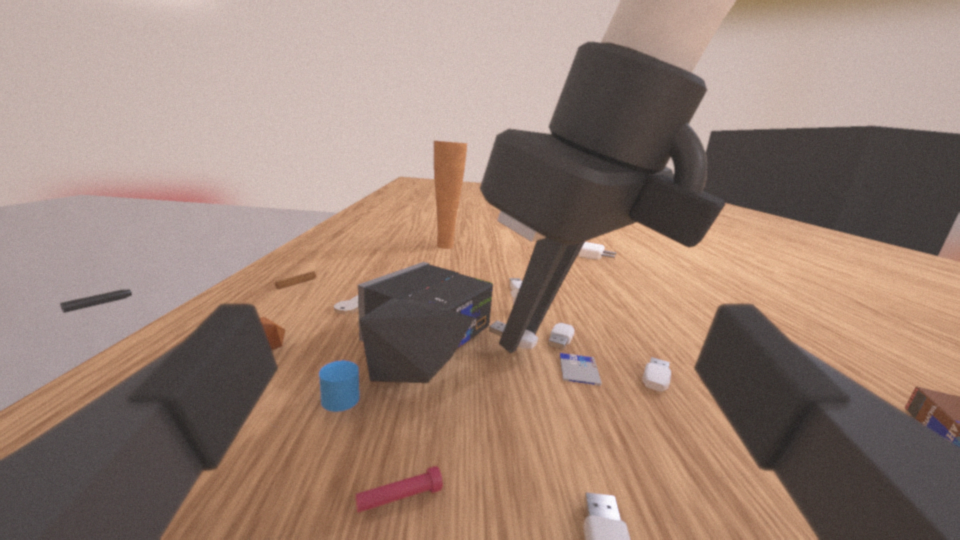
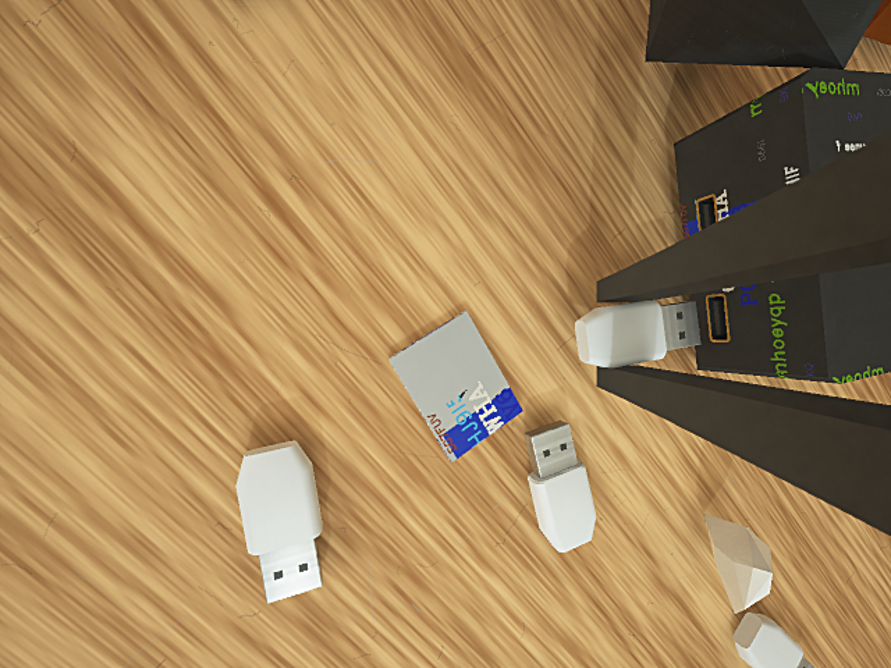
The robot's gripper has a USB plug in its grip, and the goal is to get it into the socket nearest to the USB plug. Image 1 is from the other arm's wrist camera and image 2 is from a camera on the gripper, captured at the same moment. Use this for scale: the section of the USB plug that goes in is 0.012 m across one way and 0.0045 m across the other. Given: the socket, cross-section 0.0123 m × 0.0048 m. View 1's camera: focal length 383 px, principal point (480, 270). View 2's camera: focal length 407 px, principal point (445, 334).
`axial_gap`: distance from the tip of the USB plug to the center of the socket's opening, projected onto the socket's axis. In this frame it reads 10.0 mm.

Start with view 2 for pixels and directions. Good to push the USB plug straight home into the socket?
No. Tilt the USB plug's back end 5° closer to the camera, pivoting on its leading end. Shift the USB plug 0.8 mm farther from the camera. Then push it straight in.
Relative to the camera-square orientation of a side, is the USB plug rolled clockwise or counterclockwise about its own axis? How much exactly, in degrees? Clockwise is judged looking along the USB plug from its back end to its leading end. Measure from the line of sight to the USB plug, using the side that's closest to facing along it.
7° clockwise
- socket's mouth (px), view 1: (480, 322)
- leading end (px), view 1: (492, 325)
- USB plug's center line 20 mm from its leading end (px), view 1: (517, 336)
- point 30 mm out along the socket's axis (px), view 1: (517, 335)
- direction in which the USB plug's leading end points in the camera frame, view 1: [-0.86, -0.31, 0.41]
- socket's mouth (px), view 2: (717, 318)
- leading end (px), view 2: (692, 322)
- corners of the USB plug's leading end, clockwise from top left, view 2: (683, 301), (696, 300), (701, 344), (688, 343)
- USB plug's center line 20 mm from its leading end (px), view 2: (627, 333)
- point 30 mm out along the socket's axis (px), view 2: (630, 332)
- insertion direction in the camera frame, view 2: [0.95, -0.13, 0.28]
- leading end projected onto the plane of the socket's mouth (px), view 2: (720, 318)
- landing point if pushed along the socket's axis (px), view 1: (480, 321)
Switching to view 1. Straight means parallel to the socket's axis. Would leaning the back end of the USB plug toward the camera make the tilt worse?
No
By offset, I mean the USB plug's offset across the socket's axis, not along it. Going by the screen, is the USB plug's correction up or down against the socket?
The correction is down on the screen.
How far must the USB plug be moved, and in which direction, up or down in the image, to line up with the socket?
0.7 mm down
